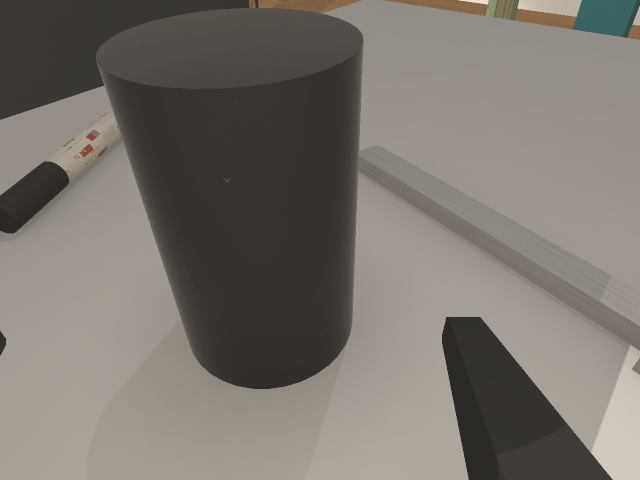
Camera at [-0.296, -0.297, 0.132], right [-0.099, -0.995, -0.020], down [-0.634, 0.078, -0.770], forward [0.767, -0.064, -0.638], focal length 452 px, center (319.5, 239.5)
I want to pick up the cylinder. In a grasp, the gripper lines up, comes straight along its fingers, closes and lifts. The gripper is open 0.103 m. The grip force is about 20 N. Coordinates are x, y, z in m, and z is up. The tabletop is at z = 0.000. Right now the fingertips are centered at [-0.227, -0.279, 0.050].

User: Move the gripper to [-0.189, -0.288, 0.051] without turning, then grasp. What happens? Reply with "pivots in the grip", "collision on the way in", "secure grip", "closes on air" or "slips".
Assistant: secure grip

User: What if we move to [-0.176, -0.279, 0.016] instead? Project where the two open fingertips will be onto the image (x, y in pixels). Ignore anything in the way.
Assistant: [104, 280] and [386, 278]
